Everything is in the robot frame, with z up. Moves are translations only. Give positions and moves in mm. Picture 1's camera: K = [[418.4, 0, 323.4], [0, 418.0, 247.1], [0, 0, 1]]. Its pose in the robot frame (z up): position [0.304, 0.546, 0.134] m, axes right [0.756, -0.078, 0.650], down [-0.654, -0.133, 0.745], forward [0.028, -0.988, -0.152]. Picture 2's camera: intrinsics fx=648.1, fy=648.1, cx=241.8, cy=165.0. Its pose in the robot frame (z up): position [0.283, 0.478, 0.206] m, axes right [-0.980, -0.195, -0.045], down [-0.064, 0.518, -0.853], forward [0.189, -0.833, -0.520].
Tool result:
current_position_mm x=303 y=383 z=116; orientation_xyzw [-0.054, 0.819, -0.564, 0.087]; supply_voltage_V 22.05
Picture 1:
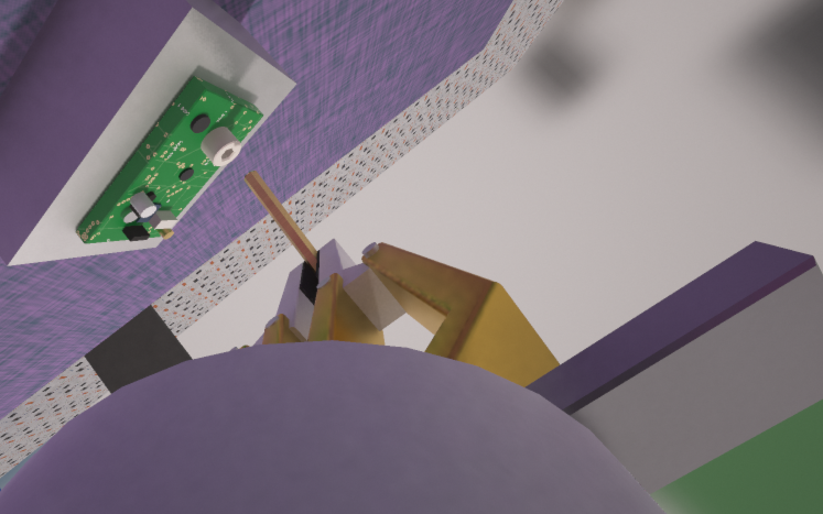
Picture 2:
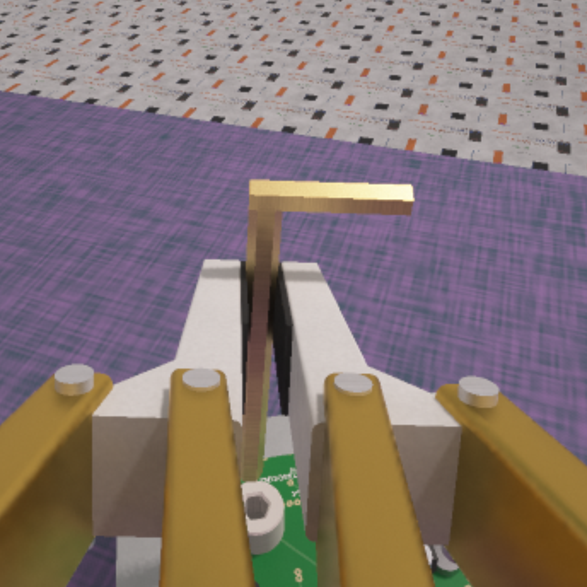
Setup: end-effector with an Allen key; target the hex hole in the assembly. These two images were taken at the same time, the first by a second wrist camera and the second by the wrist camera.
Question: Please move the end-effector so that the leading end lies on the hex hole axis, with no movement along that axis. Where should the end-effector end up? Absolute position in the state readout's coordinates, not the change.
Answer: x=302 y=384 z=116
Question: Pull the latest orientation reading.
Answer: [-0.054, 0.819, -0.564, 0.087]
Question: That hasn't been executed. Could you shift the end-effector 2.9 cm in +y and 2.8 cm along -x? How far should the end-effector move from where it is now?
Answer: x=-28 y=29 z=0
